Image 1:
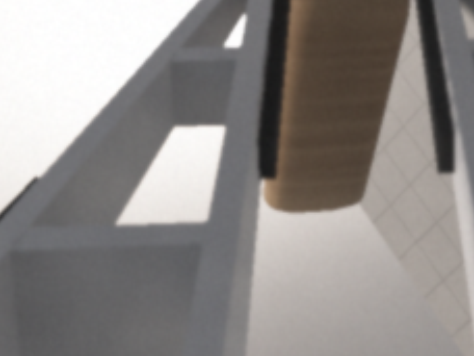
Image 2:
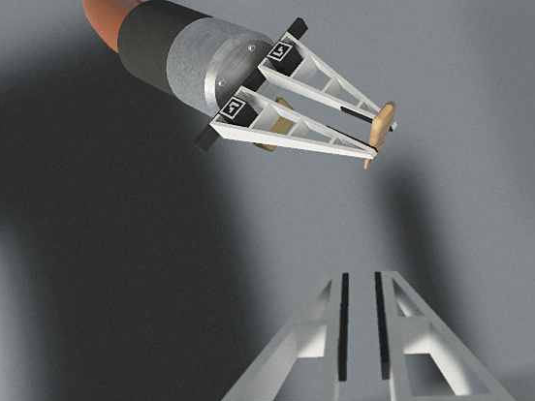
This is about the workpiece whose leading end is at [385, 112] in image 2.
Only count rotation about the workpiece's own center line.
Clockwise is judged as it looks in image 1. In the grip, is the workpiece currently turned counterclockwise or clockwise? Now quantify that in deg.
counterclockwise, 4.6°

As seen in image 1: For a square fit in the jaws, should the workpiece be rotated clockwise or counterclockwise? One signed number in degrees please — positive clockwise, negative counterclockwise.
+4.6
